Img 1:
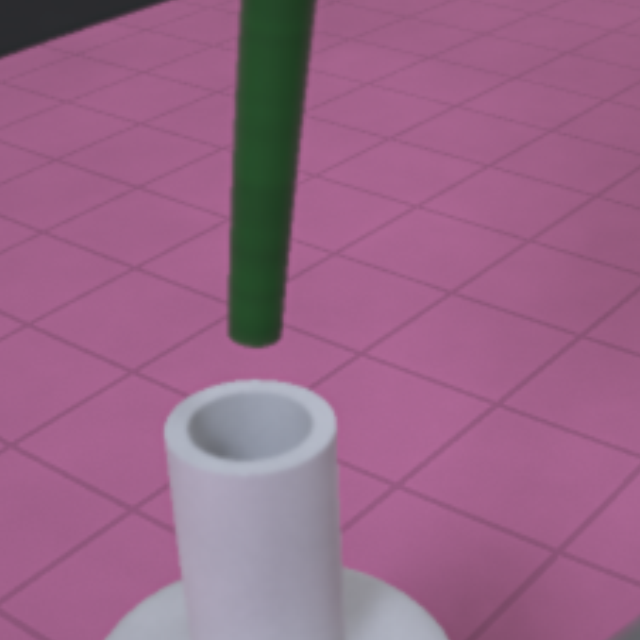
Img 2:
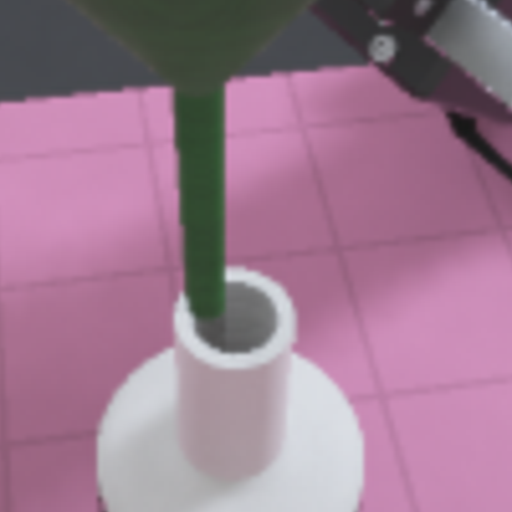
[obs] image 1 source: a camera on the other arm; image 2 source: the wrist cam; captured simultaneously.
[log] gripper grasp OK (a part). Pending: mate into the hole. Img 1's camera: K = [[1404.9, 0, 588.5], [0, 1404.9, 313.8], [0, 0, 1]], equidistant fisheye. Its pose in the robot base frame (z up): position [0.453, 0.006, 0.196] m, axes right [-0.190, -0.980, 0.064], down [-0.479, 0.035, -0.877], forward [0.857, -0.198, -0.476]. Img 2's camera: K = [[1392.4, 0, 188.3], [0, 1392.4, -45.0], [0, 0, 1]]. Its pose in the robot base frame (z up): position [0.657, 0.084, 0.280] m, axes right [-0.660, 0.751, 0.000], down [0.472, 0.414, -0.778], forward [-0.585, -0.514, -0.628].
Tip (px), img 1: [254, 332]
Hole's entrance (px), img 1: [250, 425]
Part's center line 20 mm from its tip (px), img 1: [266, 141]
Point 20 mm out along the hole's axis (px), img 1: [237, 232]
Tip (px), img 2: [205, 305]
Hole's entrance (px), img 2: [234, 317]
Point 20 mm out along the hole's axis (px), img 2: [238, 220]
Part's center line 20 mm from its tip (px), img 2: [202, 190]
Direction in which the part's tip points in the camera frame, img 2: [0.03, 0.84, 0.54]
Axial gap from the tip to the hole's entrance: 7.0 mm
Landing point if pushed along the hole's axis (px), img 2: [205, 338]
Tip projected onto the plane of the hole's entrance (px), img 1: [258, 395]

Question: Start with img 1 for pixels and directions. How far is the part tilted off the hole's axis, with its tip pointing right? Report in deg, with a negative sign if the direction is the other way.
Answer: -5

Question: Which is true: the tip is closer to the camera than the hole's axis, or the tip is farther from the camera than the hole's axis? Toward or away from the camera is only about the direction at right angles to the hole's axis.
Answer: Farther

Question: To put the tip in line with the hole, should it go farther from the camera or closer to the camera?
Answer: Closer

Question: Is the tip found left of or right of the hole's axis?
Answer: Right

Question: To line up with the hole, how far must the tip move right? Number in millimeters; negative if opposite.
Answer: -1.0

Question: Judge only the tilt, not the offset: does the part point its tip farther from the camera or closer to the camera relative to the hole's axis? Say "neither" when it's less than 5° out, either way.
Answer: neither
